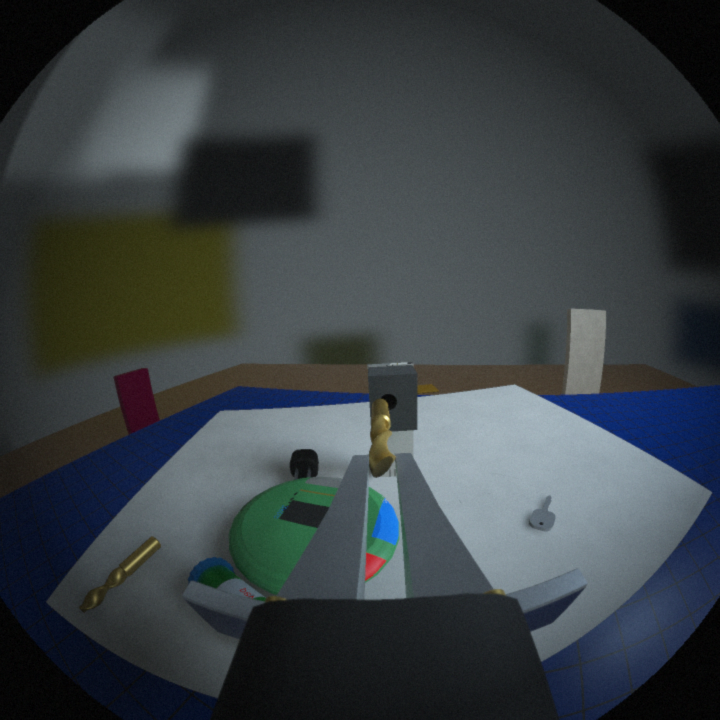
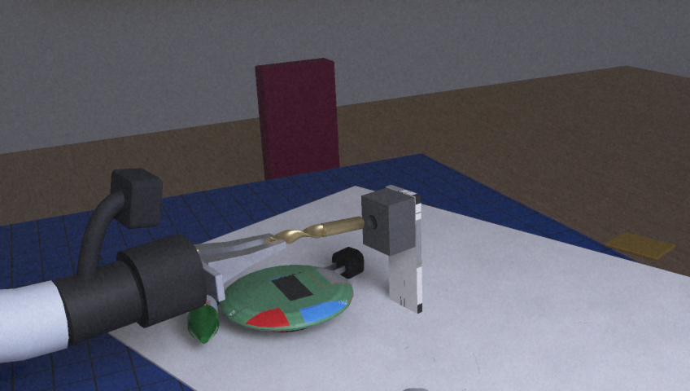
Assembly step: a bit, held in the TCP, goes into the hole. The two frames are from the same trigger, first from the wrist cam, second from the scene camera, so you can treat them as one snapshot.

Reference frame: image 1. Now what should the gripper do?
Tilt the bit's rear end 6.5° away from the camera, pivoting on its leading end. Shift the bit 7 mm right. Then guide it straight in.
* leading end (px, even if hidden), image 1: (379, 406)
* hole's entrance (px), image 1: (388, 402)
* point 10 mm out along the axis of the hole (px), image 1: (388, 406)
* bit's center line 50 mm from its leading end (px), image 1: (380, 428)
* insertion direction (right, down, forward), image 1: [0.06, -0.20, 0.98]
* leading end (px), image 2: (361, 222)
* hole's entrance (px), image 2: (372, 222)
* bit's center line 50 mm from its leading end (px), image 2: (315, 231)
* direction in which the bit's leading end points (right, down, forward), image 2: [0.79, -0.13, 0.60]
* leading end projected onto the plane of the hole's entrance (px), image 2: (367, 220)
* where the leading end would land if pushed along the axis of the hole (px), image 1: (379, 402)

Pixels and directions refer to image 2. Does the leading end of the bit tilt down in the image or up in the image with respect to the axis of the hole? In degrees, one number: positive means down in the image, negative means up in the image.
5.7
